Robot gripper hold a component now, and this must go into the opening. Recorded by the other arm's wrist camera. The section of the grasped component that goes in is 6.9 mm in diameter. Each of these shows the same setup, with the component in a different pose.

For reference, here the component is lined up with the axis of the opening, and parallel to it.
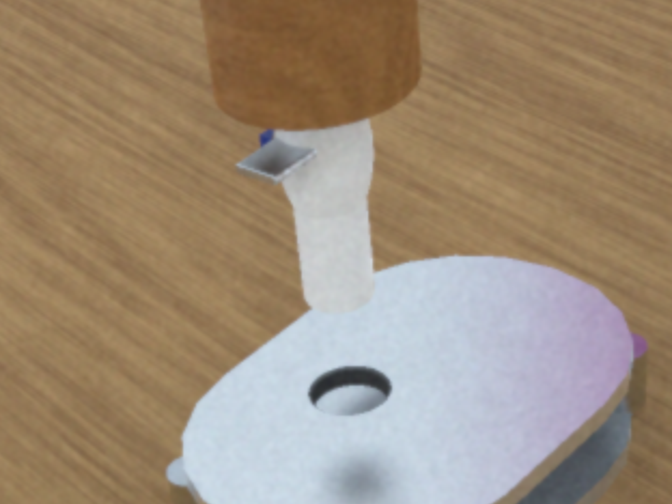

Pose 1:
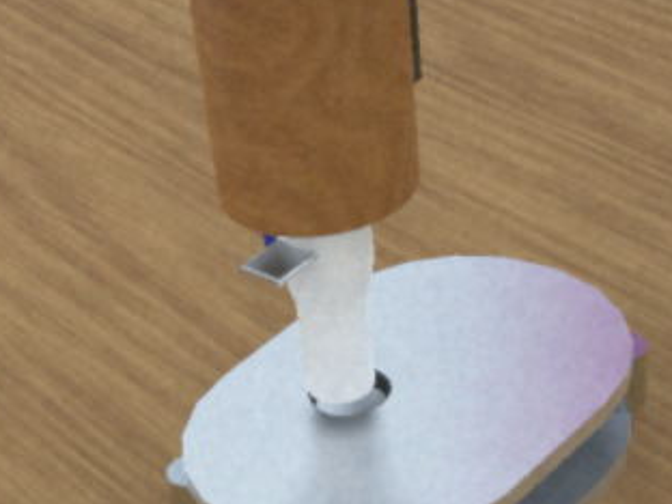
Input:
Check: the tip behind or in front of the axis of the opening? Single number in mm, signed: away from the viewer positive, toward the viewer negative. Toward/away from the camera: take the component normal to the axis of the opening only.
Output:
-1.2
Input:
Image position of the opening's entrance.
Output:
(349, 390)
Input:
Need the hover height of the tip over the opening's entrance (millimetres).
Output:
1.8 mm

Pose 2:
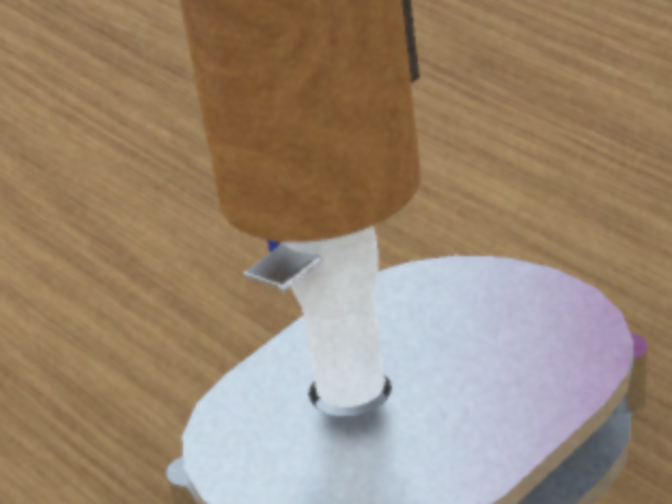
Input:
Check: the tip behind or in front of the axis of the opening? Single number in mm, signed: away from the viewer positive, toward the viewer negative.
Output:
-2.1
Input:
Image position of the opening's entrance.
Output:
(349, 390)
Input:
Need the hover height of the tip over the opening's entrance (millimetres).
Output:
1.9 mm
